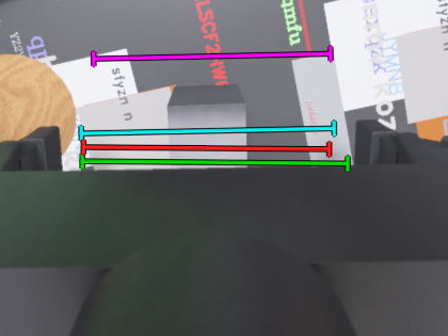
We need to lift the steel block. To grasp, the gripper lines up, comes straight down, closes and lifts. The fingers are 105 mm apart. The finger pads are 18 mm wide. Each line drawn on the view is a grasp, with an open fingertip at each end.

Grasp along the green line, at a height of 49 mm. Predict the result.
The fingers miss it, and close on air.
